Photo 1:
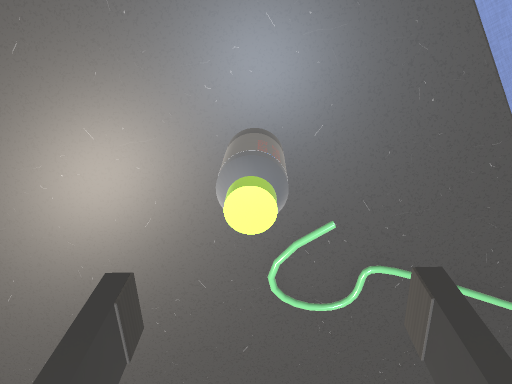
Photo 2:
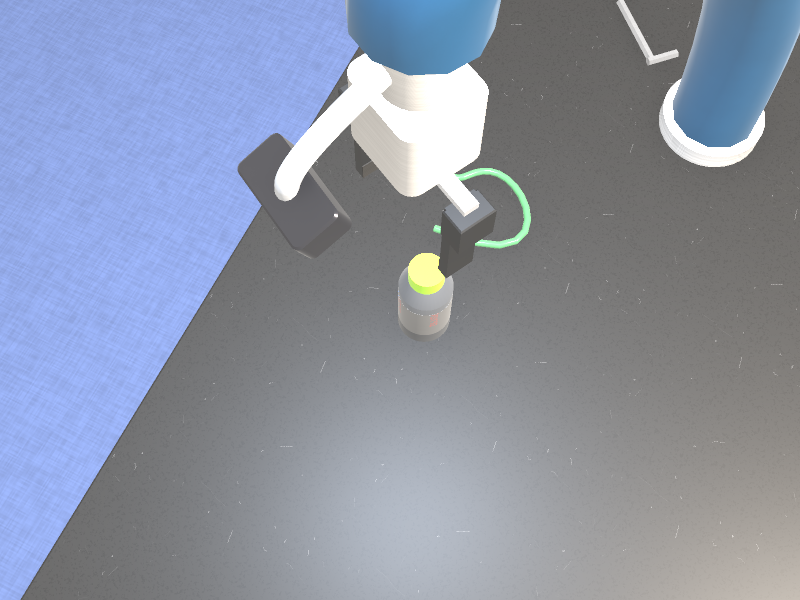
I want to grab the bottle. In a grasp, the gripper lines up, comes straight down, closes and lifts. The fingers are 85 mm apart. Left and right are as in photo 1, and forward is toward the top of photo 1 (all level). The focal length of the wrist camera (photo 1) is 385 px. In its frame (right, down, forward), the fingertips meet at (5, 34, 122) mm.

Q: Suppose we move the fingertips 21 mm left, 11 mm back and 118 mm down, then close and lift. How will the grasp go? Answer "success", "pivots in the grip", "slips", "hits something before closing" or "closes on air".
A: success

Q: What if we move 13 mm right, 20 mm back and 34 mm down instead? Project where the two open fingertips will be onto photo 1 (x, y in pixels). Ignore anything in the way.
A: (200, 287) and (404, 283)

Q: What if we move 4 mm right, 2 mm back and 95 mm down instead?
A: (198, 191) and (354, 187)
